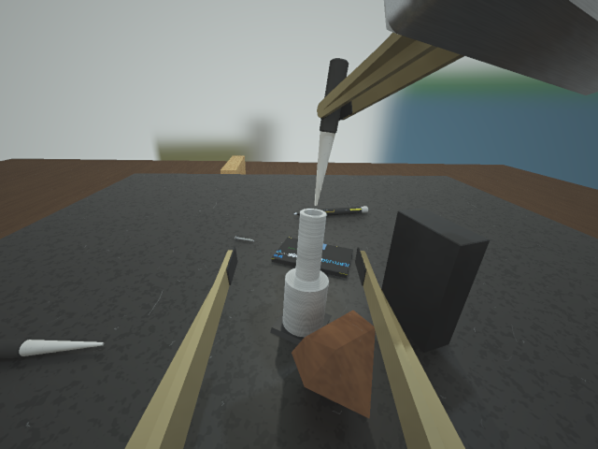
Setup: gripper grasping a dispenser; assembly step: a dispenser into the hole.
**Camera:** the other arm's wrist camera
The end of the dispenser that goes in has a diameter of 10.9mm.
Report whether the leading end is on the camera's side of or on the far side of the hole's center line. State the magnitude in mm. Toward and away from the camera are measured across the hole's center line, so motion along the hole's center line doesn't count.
Can't tell exactly from this view: probably between 2.0 mm to the far side and 13.0 mm to the far side. I'd look again from closer, or from another side.
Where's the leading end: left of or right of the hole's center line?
Right
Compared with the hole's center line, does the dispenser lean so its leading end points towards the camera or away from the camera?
Towards
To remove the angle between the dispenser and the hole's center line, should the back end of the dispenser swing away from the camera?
No
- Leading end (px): (315, 205)
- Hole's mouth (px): (313, 212)
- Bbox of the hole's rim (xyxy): [303, 209, 322, 215]
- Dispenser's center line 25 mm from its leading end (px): (321, 172)
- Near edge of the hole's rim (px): (313, 215)
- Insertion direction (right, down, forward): [-0.07, 0.94, 0.33]
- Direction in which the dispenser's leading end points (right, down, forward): [-0.14, 0.94, 0.30]
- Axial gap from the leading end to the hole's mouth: 4.0 mm
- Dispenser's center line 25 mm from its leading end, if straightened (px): (318, 172)
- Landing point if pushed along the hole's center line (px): (315, 210)
